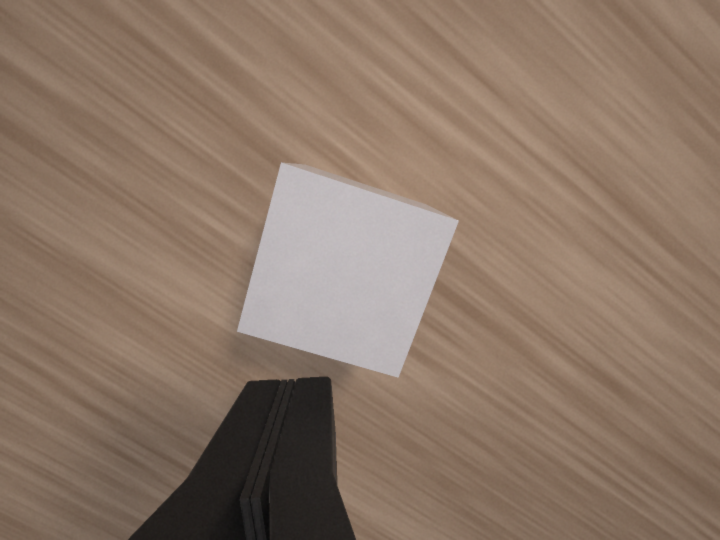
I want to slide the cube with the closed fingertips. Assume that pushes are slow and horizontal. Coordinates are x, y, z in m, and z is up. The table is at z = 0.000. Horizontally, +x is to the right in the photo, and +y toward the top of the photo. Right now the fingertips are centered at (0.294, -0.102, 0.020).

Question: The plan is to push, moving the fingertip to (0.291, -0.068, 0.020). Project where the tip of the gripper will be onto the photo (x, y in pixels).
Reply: (274, 268)

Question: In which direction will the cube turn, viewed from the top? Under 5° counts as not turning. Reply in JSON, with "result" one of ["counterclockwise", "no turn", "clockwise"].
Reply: {"result": "clockwise"}
